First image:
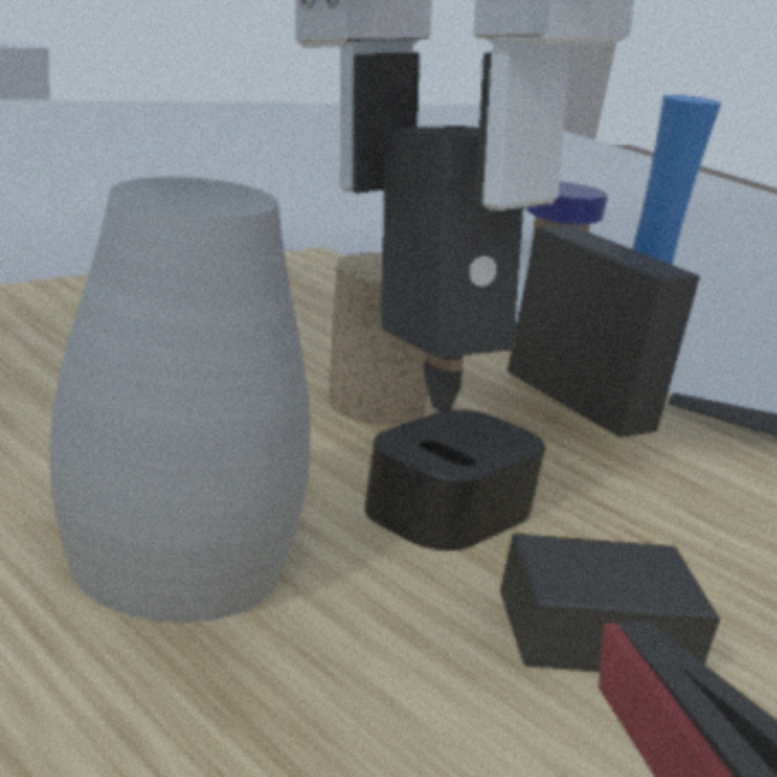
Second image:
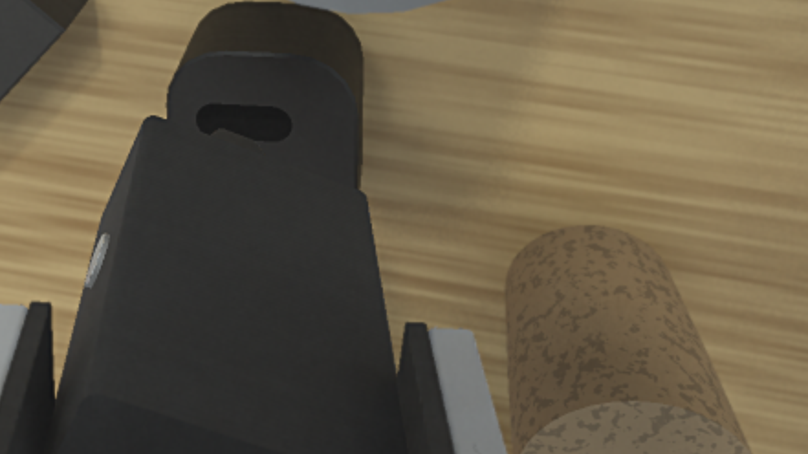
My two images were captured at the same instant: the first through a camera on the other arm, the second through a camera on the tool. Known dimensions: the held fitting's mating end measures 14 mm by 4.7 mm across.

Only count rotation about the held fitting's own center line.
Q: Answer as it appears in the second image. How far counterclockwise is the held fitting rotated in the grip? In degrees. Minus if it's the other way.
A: -20
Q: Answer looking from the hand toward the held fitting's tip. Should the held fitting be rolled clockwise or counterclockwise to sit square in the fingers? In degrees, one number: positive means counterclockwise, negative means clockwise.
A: 20
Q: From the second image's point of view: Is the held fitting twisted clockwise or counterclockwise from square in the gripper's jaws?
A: clockwise
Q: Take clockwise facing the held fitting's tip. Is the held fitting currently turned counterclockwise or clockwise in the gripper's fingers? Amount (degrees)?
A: 20 degrees counterclockwise
